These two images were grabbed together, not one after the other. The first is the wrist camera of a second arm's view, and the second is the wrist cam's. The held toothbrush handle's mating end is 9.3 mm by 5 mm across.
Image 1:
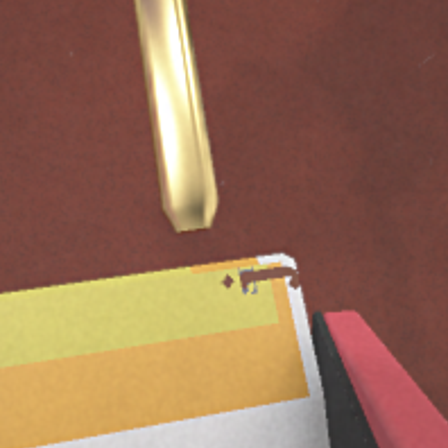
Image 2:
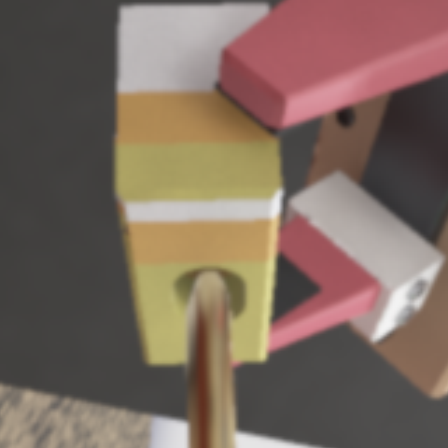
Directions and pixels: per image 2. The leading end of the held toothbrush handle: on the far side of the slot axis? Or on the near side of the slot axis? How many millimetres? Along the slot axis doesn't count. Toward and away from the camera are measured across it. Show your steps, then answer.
Image 2: leading end at (206, 282), slot at (209, 297)
Image 1: leading end at (193, 230), slot at (118, 282)
Let g be the gap along the axis, d the offset away from image 2's camera, and s the offset to the right in image 2
s ≈ -0.4 mm
In image 2 it looks -2.1 mm out along the axis: 0.83 g + 0.56 d = -2.1
In image 1 it looks 12.9 mm across the axis (right is positive): -0.99 d + 0.11 s = 12.9
Solving: g = 6.3 mm, d = -13.1 mm
Final answer: 13.1 mm to the near side
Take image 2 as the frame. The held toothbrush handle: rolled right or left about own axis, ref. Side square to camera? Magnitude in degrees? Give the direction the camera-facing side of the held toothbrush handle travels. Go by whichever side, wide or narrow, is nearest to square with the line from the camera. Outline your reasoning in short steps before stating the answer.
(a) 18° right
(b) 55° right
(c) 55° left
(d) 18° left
Across its leading end, its midline runs from (196, 281) to (216, 284)
Square to the camera, that would run from (196, 283) to (217, 282)
So it's rolled about 18° right
Final answer: a
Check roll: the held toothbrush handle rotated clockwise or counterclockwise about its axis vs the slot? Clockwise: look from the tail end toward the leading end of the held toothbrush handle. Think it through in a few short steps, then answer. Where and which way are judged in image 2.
Across its leading end, its midline runs from (196, 281) to (216, 284)
Matched to the slot, that would run from (196, 283) to (217, 282)
So it's rolled about 18° clockwise
Final answer: Clockwise
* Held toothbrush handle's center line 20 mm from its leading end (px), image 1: (176, 111)
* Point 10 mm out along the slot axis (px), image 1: (109, 217)
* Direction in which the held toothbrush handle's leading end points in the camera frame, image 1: [0.12, 0.94, -0.31]
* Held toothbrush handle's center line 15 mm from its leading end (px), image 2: (209, 371)
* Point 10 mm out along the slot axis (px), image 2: (211, 350)
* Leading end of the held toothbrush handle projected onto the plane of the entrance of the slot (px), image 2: (205, 247)
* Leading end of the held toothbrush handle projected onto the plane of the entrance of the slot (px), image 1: (200, 271)
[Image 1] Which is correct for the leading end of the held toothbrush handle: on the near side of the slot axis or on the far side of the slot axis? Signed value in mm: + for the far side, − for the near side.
2.6
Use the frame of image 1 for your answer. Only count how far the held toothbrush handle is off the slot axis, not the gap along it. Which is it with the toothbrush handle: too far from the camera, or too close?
Too far from the camera, 2.6 mm.
